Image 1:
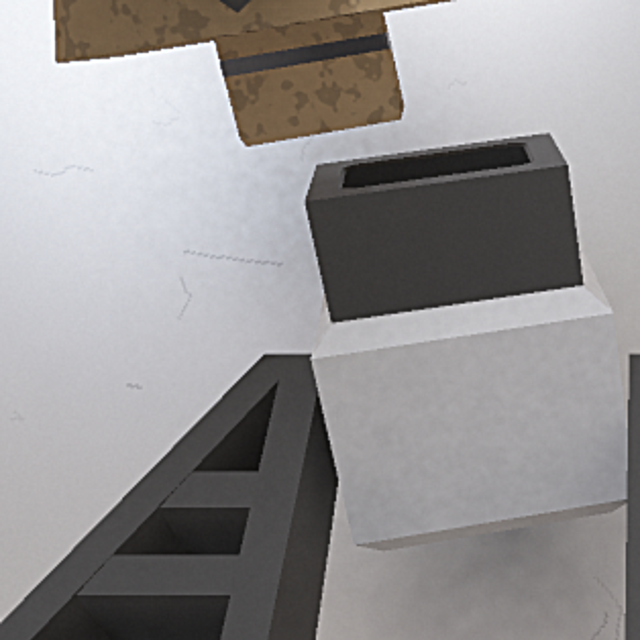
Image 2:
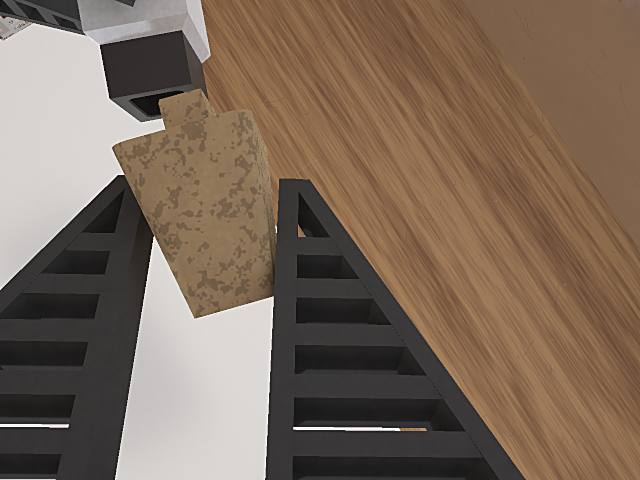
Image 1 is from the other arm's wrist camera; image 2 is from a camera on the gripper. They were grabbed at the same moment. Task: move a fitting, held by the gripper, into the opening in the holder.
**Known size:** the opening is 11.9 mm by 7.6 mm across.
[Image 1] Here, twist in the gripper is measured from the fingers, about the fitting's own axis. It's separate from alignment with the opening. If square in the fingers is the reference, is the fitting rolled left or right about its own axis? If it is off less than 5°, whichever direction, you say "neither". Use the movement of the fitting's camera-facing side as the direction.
neither

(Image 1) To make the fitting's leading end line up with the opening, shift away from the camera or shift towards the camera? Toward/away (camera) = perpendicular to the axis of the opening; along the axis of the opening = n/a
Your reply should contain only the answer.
Towards

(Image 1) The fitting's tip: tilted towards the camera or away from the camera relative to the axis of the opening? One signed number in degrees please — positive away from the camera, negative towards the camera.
-5

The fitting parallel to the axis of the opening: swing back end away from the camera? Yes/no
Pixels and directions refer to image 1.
No

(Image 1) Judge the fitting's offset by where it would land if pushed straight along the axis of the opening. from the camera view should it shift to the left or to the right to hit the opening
to the right

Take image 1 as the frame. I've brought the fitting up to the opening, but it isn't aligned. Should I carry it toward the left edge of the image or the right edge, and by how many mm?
The right edge, 6 mm

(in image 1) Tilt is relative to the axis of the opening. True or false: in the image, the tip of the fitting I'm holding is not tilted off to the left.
True

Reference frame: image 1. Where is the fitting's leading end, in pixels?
(327, 130)

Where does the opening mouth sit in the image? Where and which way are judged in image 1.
(435, 164)

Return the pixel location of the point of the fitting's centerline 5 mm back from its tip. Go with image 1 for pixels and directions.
(308, 51)

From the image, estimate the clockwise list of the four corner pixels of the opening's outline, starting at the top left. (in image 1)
(345, 166), (522, 141), (532, 162), (339, 189)

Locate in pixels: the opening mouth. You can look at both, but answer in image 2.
(164, 104)

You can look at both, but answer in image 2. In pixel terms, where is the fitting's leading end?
(187, 104)

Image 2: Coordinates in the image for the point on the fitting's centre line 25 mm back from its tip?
(234, 275)

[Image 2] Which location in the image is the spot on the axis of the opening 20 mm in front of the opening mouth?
(188, 234)

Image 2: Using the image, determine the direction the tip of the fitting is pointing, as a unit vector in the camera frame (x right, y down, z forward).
[-0.27, -0.96, 0.06]

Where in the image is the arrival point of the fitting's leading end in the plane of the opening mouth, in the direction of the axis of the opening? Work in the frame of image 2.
(184, 87)

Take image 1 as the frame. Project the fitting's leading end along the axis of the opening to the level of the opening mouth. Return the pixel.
(334, 165)

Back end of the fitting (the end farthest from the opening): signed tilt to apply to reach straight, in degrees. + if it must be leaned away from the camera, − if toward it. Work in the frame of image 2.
3°

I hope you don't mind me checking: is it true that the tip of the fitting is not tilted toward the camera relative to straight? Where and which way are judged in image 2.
Yes
